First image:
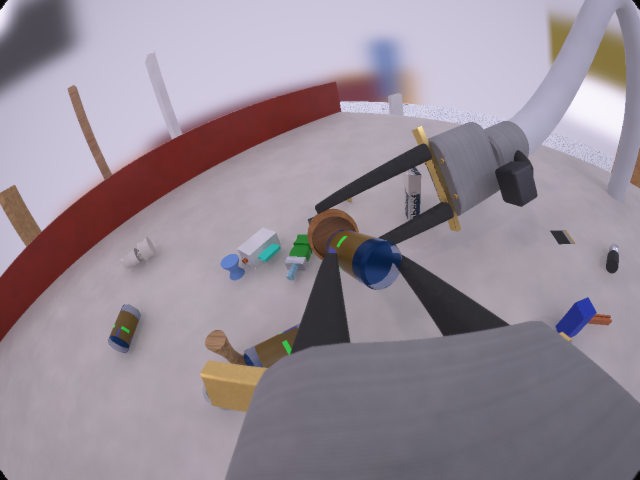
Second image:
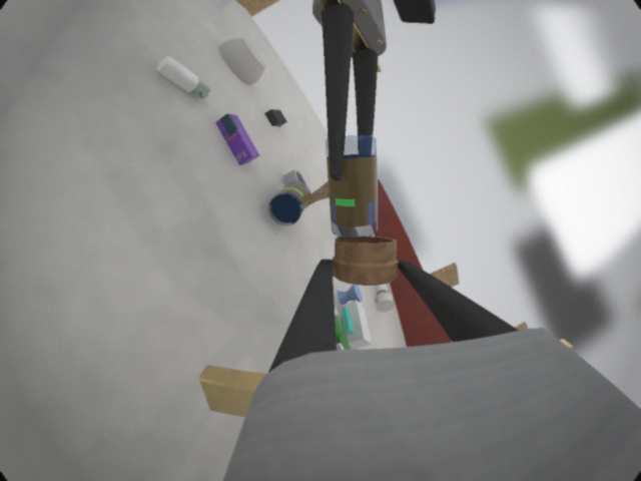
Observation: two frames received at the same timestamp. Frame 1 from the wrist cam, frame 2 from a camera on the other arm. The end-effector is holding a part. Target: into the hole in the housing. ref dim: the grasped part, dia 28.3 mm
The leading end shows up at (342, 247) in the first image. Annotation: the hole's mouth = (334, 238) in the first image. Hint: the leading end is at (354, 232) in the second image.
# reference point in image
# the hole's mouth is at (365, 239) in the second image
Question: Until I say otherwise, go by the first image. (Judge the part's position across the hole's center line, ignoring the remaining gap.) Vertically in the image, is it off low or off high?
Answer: Low
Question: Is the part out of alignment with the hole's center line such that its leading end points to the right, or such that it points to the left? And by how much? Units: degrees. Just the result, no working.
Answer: 17° left
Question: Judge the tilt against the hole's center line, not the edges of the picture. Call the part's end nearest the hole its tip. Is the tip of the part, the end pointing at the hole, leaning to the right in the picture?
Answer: No
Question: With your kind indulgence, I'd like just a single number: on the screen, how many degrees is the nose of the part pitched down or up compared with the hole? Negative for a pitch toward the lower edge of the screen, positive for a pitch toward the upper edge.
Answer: -3°
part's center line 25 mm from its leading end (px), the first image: (357, 254)
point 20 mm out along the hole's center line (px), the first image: (337, 245)
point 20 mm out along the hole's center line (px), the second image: (366, 207)
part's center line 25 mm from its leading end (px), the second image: (353, 192)
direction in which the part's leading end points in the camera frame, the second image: [0.08, 0.91, 0.40]
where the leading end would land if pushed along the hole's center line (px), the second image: (354, 239)
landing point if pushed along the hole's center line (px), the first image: (341, 246)
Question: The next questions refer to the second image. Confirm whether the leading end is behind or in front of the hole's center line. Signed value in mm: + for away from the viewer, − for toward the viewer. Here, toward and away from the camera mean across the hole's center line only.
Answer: -3.0
